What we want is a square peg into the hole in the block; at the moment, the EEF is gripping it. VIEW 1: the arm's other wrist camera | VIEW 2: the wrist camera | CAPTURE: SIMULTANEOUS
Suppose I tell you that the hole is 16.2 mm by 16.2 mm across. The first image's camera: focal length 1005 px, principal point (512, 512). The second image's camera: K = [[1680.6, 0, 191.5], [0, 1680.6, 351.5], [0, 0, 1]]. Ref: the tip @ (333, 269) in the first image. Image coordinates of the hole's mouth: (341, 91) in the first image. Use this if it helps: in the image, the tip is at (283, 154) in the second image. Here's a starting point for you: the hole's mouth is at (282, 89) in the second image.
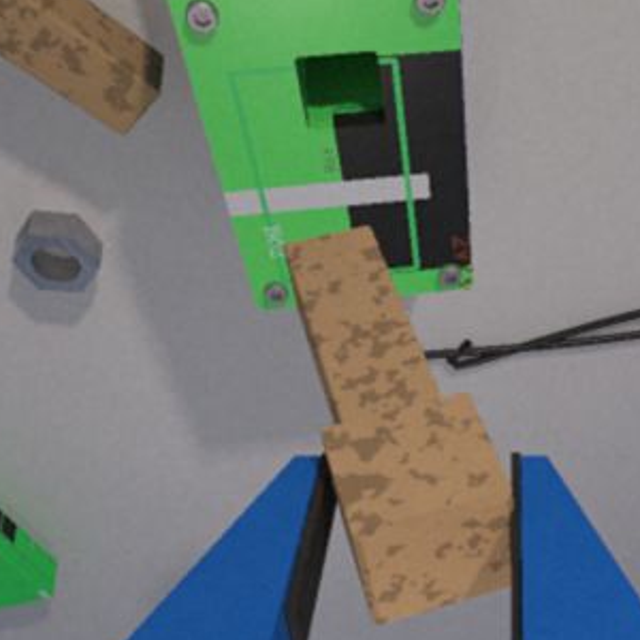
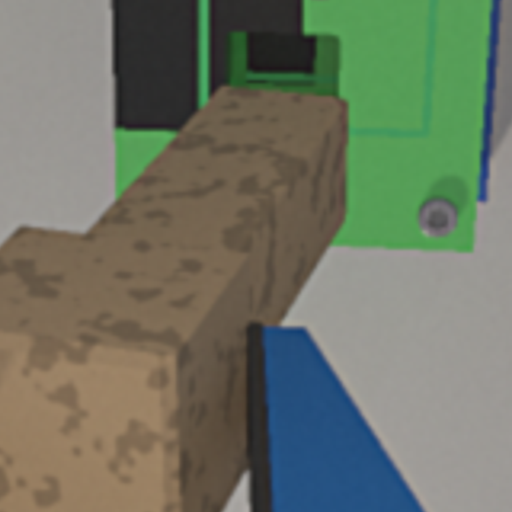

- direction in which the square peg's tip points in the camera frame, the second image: [0.32, -0.46, 0.83]
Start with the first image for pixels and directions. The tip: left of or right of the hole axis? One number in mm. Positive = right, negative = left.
-4
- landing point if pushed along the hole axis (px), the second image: (312, 56)
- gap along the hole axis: 46 mm
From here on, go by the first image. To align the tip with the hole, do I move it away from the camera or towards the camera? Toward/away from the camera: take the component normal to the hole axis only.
towards
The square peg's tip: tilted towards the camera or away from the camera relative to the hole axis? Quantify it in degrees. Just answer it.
6° away
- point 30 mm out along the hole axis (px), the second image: (260, 152)
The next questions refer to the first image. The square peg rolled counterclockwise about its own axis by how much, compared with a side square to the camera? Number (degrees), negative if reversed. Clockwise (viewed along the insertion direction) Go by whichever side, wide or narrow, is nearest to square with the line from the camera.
-7
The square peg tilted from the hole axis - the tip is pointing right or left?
left
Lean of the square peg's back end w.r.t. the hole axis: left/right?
right
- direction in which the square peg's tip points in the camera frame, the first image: [-0.32, -0.73, 0.60]
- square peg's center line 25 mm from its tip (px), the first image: (366, 359)
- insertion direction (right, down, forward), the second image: [0.14, -0.41, 0.90]
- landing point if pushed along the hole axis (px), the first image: (324, 115)
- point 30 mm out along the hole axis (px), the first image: (348, 187)
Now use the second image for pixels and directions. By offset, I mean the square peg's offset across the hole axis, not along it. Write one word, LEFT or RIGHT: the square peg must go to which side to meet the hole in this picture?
LEFT
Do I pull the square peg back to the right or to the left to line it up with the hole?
left
